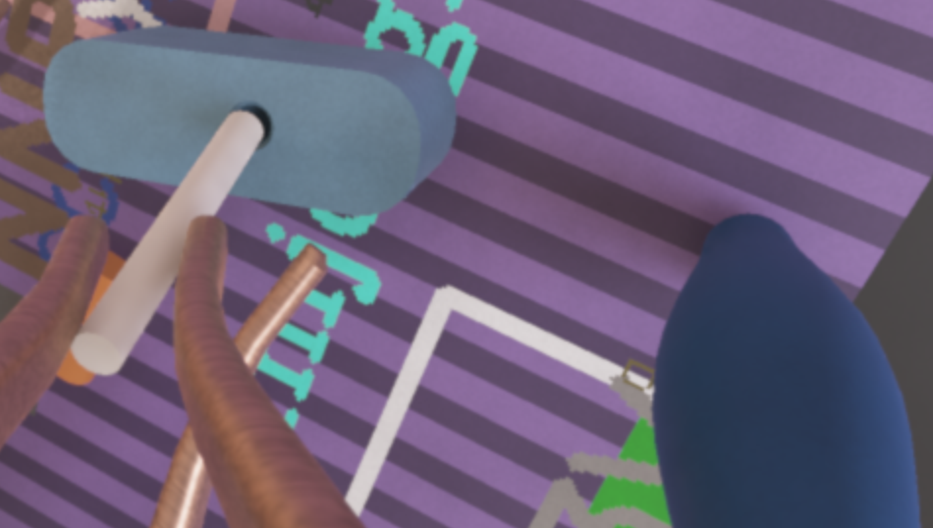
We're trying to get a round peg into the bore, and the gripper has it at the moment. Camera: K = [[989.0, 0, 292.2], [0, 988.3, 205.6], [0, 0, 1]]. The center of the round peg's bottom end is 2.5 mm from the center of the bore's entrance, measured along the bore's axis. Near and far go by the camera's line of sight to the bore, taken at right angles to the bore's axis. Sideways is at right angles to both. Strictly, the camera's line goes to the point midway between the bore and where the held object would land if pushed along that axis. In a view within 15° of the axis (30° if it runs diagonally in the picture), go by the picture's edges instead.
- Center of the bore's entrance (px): [250, 126]
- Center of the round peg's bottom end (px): [243, 128]
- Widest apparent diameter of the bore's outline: 42 px
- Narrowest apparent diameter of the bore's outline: 37 px
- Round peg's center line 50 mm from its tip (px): [112, 329]
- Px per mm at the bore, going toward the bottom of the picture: 6.2
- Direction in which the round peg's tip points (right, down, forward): [0.28, -0.55, 0.79]
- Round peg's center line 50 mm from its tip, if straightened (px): [66, 210]
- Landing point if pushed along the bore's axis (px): [250, 126]
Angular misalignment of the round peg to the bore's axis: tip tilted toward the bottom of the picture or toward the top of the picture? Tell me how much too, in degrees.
Up, 18°
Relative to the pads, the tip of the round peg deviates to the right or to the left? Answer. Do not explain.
Right
